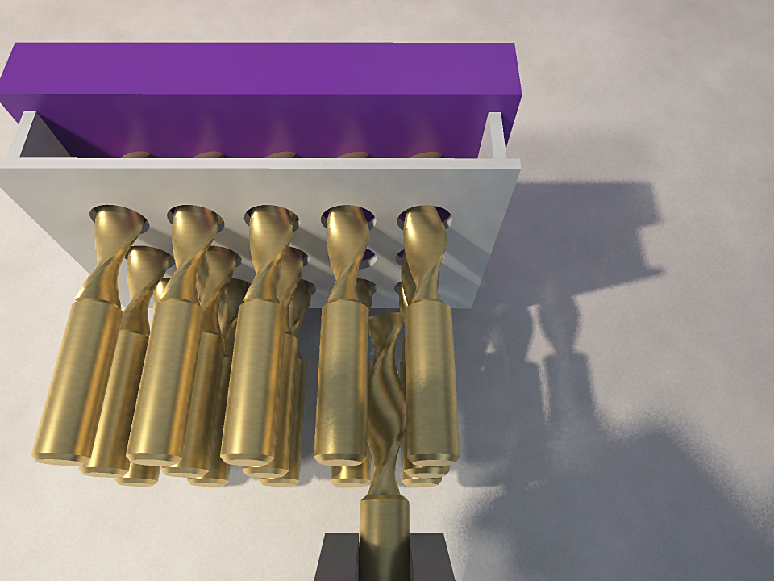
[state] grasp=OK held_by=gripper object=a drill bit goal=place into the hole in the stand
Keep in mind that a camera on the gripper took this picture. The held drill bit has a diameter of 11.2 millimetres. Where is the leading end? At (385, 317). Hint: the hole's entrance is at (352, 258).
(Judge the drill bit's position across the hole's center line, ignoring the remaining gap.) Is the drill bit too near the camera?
Yes

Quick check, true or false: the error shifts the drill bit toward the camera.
True

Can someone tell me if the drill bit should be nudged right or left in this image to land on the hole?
It should be nudged left.

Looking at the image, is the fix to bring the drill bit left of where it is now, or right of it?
The fix is to bring it left.
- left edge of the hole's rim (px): (327, 257)
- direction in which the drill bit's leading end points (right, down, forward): [0.01, -0.90, 0.43]
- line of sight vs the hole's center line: 61°
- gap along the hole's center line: 21.5 mm
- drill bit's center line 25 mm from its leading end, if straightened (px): (385, 412)
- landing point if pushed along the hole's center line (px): (385, 246)
